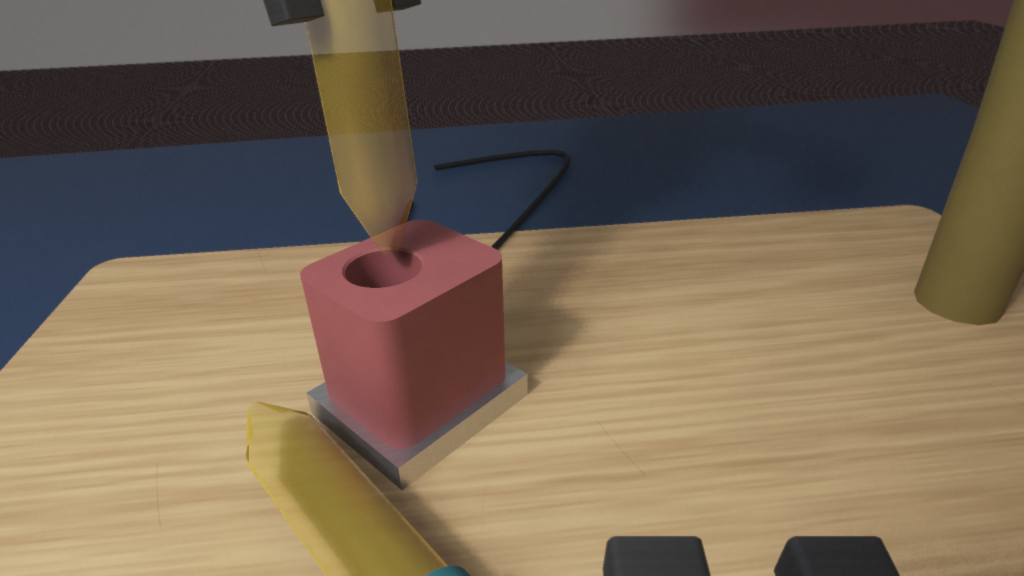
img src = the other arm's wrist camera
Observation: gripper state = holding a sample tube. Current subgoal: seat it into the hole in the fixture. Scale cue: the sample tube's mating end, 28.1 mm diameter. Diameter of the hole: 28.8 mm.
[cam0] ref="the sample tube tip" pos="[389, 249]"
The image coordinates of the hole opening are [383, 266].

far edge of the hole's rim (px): [381, 248]
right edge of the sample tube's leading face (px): [399, 248]
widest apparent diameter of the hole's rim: 77 px
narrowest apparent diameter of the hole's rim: 37 px
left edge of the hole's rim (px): [344, 271]
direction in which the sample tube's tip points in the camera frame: [0.07, 0.89, 0.46]
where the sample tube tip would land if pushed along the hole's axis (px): [390, 256]
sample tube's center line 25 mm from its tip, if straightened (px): [381, 189]
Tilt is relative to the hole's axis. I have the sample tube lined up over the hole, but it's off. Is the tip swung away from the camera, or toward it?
Toward the camera.
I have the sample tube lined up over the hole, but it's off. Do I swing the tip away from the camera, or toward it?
Away from the camera.
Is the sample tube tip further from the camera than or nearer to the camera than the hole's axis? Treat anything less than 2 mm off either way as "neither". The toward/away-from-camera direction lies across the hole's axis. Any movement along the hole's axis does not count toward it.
further
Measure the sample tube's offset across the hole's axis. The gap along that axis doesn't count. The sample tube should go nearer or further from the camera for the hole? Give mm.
Nearer, 7.1 mm.
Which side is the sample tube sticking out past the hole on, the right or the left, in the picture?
right
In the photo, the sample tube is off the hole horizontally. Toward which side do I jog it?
The left side
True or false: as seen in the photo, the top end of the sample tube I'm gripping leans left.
True
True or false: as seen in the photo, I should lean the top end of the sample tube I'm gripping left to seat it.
False
